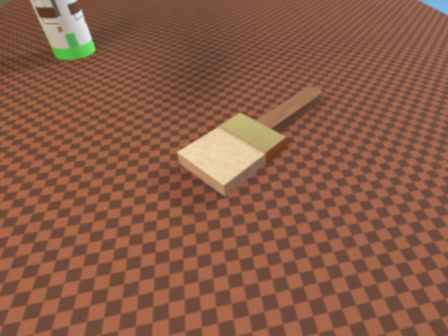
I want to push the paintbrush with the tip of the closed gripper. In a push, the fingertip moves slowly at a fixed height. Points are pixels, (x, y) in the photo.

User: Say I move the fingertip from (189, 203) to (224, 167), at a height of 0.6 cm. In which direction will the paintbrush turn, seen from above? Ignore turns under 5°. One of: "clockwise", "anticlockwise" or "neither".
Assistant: neither
